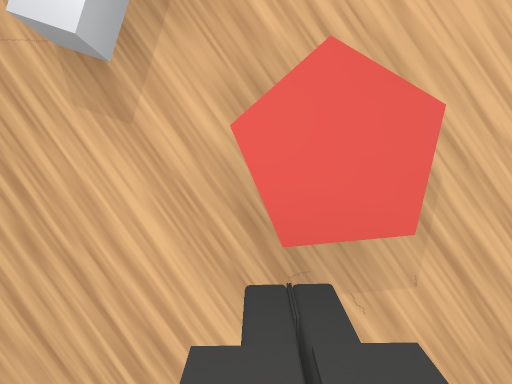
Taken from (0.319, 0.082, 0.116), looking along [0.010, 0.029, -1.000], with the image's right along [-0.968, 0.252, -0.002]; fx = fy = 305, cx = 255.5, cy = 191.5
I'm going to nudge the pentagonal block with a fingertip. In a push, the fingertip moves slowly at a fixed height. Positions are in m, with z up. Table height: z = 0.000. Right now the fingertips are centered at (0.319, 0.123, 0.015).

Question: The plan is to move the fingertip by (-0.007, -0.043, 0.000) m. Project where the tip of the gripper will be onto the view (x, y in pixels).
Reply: (276, 171)

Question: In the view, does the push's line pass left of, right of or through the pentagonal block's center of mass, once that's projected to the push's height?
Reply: Left of it

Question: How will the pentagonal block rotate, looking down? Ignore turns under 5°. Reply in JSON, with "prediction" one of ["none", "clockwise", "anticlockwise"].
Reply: {"prediction": "clockwise"}

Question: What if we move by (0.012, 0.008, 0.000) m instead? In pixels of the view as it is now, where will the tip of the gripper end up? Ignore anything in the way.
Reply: (260, 332)

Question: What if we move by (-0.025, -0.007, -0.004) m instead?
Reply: (353, 257)
